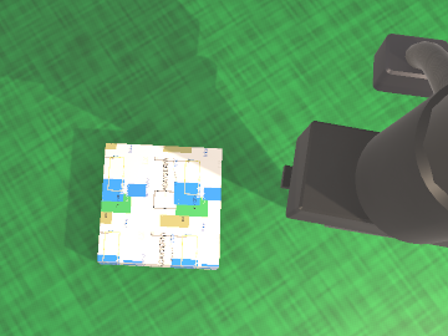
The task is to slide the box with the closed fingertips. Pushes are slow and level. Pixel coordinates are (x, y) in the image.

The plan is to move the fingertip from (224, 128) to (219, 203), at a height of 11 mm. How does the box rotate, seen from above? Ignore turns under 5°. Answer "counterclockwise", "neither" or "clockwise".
clockwise
